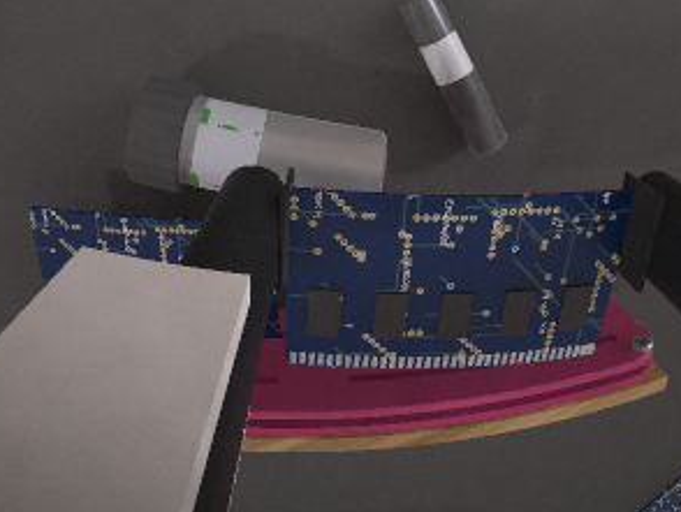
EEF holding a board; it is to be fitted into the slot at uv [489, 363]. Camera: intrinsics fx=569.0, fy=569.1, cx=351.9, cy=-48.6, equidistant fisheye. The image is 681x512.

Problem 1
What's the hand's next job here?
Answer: Tilt the board's tail end 6° to the left, pivoting on its leading end. Move the board 10.7 mm to the right and 19.1 mm further from the camera. Then push it straight in.
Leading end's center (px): (446, 366)
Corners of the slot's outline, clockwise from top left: (349, 375), (612, 334), (616, 339), (350, 382)
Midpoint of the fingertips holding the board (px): (464, 223)
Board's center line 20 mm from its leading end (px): (458, 299)
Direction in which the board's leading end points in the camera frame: [-0.07, 1.00, -0.02]
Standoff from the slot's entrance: 14.3 mm
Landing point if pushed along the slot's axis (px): (444, 408)
